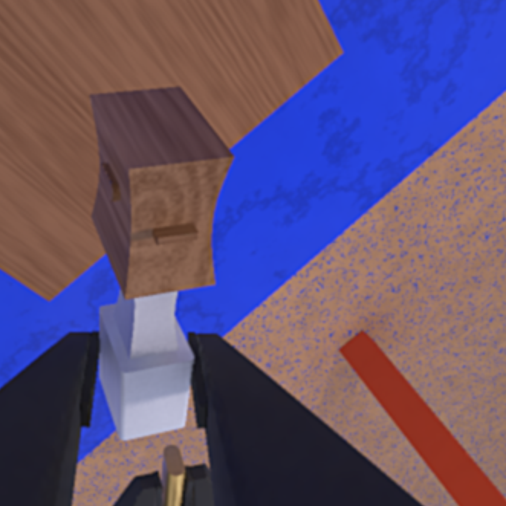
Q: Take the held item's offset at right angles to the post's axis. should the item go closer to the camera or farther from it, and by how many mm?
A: farther from the camera, 1 mm
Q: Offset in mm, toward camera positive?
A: 1 mm
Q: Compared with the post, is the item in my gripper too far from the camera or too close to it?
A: It's too close to the camera.
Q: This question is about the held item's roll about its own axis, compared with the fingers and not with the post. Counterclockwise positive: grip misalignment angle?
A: +17°
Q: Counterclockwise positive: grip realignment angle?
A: -17°
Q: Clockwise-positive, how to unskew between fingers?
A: +17°
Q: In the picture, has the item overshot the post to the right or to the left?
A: It has overshot to the left.
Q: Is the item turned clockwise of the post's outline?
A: No.
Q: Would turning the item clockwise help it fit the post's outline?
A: Yes.
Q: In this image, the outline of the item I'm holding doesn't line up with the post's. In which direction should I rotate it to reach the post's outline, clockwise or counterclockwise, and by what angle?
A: Clockwise, 5°.
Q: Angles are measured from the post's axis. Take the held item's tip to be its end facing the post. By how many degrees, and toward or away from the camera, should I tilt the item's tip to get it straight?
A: 5 degrees, away from the camera.
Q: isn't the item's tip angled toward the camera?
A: yes
